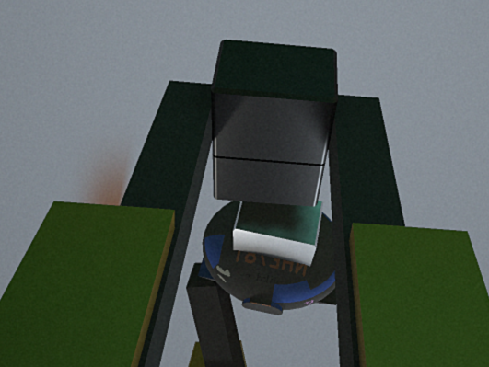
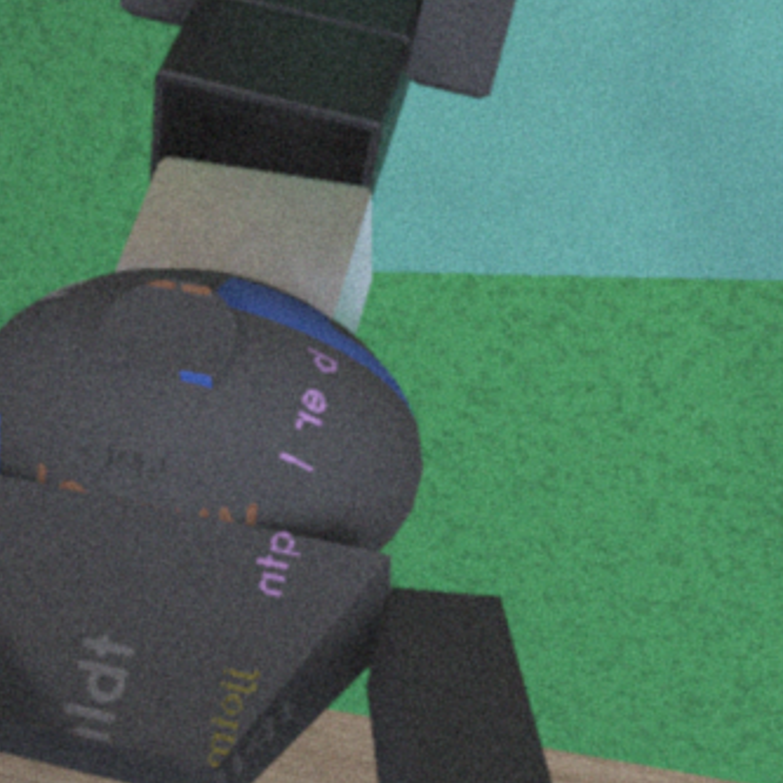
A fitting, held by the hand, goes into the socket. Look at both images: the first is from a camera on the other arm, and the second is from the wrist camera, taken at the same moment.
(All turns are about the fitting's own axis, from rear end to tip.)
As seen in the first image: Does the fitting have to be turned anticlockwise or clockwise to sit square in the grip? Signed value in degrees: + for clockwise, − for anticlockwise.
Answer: -10
